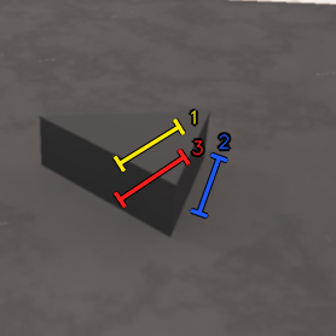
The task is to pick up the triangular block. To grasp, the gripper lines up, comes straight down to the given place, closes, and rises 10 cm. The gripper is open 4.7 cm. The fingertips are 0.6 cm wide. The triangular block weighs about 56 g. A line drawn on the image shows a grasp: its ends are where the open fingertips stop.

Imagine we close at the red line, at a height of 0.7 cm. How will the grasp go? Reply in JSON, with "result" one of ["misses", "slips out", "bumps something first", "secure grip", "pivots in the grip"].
{"result": "bumps something first"}
